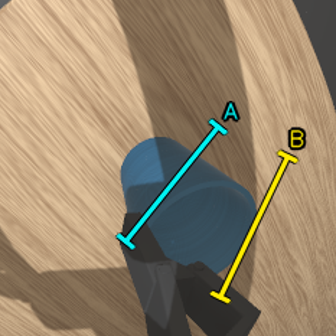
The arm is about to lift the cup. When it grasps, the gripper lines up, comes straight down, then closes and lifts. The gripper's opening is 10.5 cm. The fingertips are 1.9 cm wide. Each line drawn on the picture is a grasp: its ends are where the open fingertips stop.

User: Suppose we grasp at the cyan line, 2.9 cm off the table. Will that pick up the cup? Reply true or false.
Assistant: true
